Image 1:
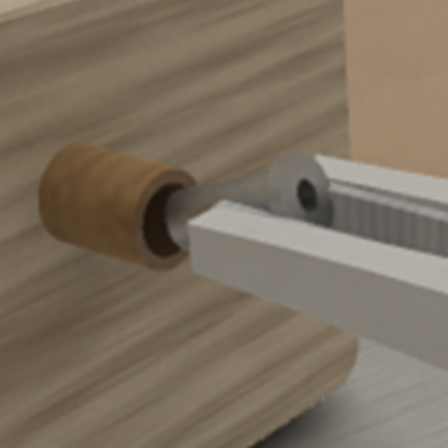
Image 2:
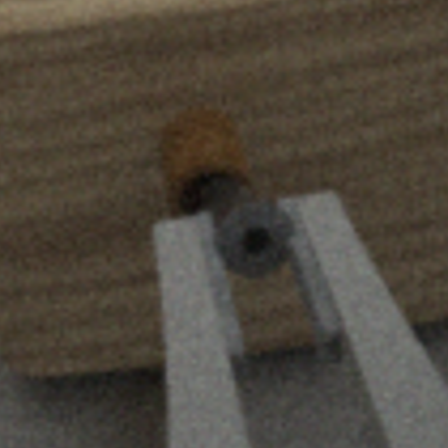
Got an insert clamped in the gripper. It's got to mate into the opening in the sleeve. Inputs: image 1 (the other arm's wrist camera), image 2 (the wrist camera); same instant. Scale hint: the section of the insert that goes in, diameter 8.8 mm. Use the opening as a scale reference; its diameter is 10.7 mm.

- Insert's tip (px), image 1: (187, 221)
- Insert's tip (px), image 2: (223, 204)
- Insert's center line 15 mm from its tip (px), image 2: (246, 229)
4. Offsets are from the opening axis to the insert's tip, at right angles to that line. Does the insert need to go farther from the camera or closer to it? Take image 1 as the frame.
Closer to the camera, by 1.8 mm.
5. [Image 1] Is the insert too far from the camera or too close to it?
Too far from the camera, by 1.8 mm.
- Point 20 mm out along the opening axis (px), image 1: (282, 252)
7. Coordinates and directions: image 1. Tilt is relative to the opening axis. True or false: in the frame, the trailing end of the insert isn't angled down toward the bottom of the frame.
True
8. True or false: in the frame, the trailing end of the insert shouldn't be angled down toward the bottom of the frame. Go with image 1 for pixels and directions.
False
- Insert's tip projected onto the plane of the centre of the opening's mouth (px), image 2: (222, 198)
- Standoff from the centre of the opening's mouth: 1.8 mm
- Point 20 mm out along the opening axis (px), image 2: (226, 274)
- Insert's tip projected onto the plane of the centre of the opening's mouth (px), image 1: (178, 218)
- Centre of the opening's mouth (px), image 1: (169, 220)
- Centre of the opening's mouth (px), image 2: (211, 198)
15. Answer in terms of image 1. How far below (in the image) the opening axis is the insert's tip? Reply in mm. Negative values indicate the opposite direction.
-0.6
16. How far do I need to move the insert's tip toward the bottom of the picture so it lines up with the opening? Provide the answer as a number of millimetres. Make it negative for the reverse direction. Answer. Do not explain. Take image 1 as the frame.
0.6
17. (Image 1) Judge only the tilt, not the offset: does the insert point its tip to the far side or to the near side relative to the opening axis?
Far side
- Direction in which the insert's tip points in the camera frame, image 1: [-0.87, 0.08, 0.48]
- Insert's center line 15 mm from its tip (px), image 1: (272, 203)
